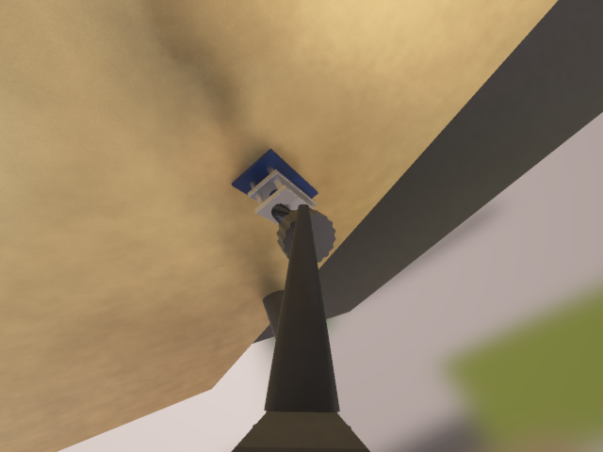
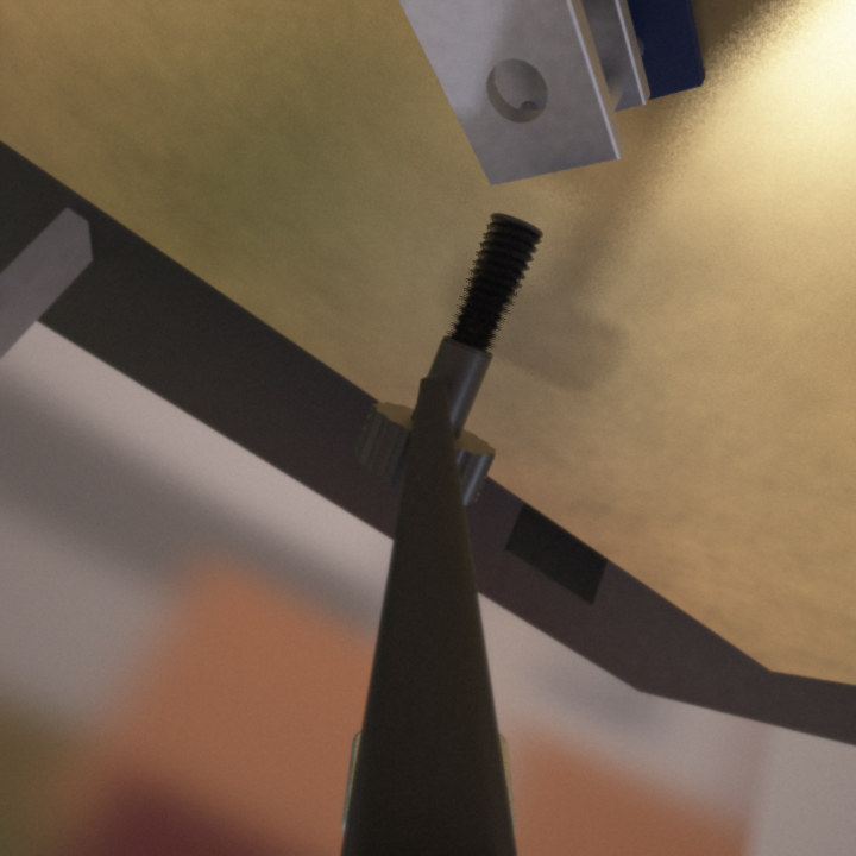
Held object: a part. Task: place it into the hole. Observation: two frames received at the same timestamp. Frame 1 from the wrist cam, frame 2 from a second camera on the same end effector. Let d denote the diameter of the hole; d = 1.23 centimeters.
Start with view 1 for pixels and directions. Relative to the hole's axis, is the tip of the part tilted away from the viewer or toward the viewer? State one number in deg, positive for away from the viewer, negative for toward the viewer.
34

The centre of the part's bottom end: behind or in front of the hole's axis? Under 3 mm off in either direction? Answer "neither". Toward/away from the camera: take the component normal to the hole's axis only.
In front

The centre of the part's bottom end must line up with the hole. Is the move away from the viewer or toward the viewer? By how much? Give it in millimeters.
Away, 19.1 mm

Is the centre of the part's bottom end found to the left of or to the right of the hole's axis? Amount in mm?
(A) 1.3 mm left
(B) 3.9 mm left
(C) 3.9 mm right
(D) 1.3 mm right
B

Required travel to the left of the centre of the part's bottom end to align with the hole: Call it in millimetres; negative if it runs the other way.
-3.9
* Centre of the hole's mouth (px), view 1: (284,209)
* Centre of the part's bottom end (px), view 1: (279,211)
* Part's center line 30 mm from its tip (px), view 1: (292,224)
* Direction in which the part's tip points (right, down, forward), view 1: [-0.35, -0.30, 0.89]
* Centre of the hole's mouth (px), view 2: (516,92)
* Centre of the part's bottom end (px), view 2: (517,223)
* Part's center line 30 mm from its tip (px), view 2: (462,360)
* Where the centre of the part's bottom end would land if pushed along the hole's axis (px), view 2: (540,181)
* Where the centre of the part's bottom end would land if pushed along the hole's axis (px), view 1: (272,198)

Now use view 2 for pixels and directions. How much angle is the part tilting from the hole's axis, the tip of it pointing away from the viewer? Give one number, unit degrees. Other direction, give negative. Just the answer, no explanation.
-33
